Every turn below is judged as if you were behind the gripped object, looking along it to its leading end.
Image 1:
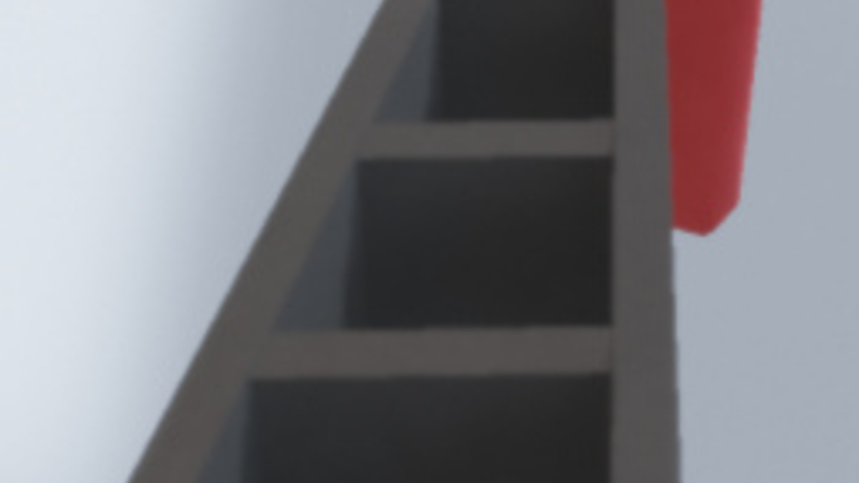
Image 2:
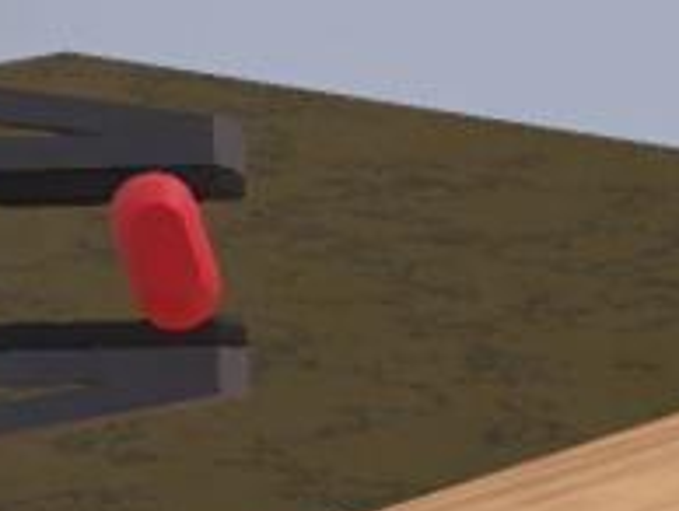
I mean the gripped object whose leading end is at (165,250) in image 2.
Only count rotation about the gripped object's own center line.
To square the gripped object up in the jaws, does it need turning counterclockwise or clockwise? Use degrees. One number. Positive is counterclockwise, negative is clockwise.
+17.0
